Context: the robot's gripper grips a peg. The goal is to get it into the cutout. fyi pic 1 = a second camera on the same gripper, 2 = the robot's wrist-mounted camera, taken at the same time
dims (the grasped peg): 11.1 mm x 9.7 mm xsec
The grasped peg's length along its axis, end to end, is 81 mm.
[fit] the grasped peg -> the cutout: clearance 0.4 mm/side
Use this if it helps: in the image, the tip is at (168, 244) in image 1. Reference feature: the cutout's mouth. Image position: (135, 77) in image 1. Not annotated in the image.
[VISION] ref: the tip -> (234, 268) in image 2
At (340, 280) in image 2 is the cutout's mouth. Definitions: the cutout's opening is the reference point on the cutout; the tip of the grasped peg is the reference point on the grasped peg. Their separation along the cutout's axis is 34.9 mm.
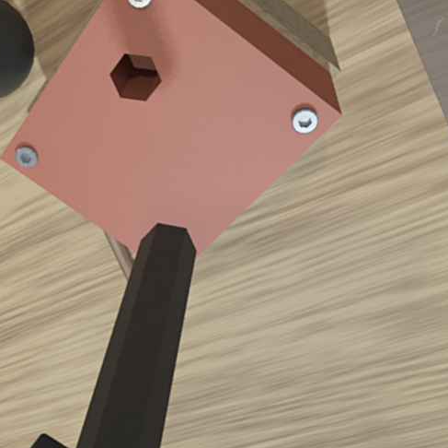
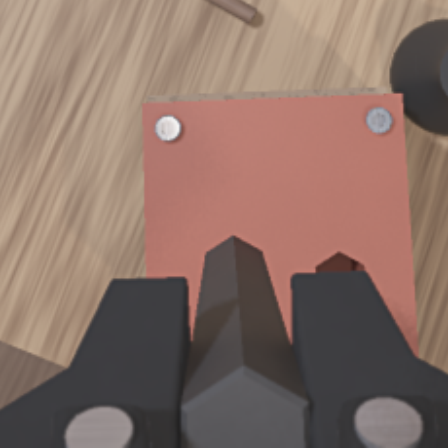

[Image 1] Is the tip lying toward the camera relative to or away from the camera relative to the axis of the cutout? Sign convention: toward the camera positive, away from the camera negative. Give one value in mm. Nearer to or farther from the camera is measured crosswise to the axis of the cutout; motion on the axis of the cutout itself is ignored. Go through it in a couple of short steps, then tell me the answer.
Image 1: tip at (168, 244), cutout at (135, 77)
Image 2: tip at (234, 268), cutout at (340, 280)
Let g be the gap along the axis, d the offset away from image 1's camera, and s the offset to the right in image 1
s ≈ 16.7 mm
In image 1 it looks 26.1 mm out along the axis: 0.36 g + 0.92 d - 0.14 s = 26.1
In image 2 it looks -10.6 mm out along the axis: 0.23 g - 0.96 d - 0.12 s = -10.6
Solving: g = 34.8 mm, d = 17.3 mm
Final answer: -17.3
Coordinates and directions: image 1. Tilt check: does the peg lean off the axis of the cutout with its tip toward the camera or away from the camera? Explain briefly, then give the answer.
If it were straight, the peg would be seen about 34° from end-on
It's seen about 35° from end-on
Its rear end leans 35 - 34 = 1° away from the camera, so its tip points toward the camera
Final answer: toward
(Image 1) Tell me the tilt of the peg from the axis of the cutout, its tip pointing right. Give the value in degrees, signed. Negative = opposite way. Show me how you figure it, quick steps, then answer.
Tip at (168, 244)
30 mm back along its center line: (142, 348)
If it were straight, that would be at (148, 346)
The difference has a component of 4.5 px left
At about 6.31 px/mm, that's 4.5 / 6.31 = 0.7 mm
Its rear end leans asin(0.7 / 30) = 1° that way, so its tip points right
Final answer: 1
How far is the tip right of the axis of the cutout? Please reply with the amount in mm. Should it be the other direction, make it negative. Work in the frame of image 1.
16.7
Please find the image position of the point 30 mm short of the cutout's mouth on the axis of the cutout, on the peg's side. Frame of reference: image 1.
(111, 131)
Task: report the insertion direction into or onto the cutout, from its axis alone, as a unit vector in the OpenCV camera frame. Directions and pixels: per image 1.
[0.21, -0.54, 0.82]
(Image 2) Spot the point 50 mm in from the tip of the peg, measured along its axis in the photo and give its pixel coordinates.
(239, 341)
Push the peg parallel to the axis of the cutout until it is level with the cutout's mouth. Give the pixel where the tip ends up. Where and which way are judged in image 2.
(234, 235)
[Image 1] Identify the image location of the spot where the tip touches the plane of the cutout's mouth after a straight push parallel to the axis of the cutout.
(184, 164)
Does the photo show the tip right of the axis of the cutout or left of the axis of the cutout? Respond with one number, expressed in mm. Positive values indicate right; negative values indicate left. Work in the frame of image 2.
-22.3
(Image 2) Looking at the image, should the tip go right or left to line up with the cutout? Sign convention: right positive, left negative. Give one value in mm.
22.3
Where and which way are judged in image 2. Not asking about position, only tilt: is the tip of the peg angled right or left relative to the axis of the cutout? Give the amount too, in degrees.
left, 1 degree
